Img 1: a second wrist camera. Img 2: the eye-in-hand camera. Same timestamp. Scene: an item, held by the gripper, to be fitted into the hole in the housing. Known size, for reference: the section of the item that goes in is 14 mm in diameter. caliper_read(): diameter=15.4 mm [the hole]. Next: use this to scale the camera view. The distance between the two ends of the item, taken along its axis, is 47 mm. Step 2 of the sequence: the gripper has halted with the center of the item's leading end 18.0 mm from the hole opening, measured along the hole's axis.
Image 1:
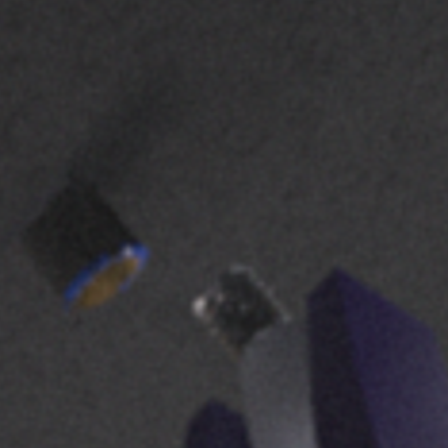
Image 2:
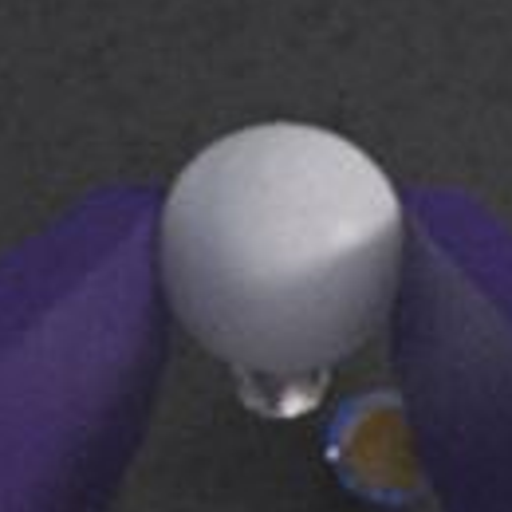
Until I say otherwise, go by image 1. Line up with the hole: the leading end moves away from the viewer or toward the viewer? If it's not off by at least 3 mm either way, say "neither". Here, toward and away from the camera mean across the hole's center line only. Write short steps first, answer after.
Image 1: leading end at (220, 287), hole at (109, 281)
Image 2: leading end at (280, 378), hole at (389, 445)
Let g be the gap along the axis, d the offset away from image 1's camera, and s the offset to the right in image 1
s ≈ 16.3 mm
In image 1 it looks 14.1 mm out along the axis: 0.95 g + 0.32 d - 0.01 s = 14.1
In image 2 it looks 5.8 mm out along the axis: 0.45 g + 0.84 d + 0.29 s = 5.8
Solving: g = 17.8 mm, d = -8.3 mm
So: Away
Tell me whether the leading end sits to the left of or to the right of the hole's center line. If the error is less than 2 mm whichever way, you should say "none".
Right
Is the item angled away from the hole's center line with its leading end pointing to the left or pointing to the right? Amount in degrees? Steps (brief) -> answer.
Leading end at (220, 287)
20 mm back along its center line: (287, 366)
If it were straight, that would be at (287, 366)
The difference has a component of 0.3 px to the right
At about 5.36 px/mm, that's 0.3 / 5.36 = 0.1 mm
Its back end leans asin(0.1 / 20) = 0° that way
So: 0°
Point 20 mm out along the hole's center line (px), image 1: (169, 356)
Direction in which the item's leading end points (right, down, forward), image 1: [-0.65, -0.75, 0.12]
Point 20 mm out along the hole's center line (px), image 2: (403, 385)
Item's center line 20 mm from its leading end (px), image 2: (281, 303)
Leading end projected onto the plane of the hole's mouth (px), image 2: (279, 432)
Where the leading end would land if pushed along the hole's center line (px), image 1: (163, 218)
